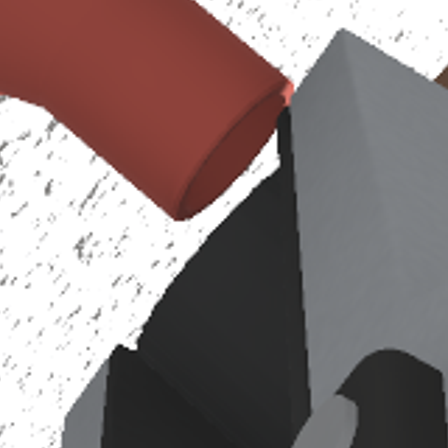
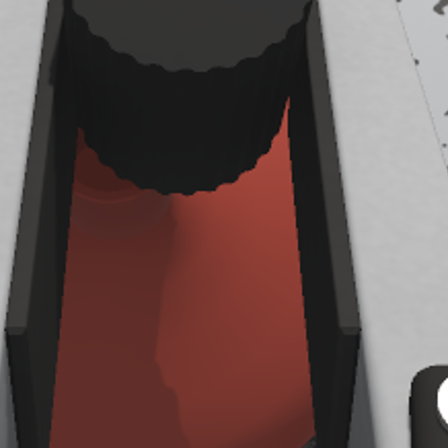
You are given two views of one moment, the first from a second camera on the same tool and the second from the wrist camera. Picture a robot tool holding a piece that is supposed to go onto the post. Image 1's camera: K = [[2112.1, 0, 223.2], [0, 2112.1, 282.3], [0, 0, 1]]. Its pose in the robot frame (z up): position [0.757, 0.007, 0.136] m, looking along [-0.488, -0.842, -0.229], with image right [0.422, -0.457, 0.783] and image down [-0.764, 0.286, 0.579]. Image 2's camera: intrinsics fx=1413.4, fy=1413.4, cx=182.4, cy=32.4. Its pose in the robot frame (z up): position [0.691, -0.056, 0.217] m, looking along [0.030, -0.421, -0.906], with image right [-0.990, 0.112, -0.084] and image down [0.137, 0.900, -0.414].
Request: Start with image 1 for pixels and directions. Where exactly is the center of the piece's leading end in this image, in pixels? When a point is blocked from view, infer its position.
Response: (236, 245)
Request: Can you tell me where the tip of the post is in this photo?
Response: (235, 153)
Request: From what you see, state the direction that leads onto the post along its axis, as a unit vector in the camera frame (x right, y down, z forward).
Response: [-0.74, -0.64, 0.19]
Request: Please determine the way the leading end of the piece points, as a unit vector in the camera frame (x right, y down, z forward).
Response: [-0.73, -0.66, 0.17]
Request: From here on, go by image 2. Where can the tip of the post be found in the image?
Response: (110, 142)
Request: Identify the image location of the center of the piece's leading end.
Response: (179, 94)
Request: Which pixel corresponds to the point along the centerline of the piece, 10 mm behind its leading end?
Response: (183, 45)
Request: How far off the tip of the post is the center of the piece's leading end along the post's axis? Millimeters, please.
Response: 2.6 mm
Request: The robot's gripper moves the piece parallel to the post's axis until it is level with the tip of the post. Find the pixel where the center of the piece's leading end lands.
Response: (179, 106)
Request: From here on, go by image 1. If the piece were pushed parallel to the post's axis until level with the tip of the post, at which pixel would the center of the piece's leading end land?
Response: (205, 218)
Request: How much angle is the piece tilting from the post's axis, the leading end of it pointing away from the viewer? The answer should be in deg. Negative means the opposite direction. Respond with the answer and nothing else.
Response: -1
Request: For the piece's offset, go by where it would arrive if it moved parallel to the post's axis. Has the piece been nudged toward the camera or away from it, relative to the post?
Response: Away from it
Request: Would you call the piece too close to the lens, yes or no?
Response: No
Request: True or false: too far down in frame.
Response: True
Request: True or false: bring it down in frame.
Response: False
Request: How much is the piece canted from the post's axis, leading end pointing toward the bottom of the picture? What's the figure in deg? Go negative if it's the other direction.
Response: -2
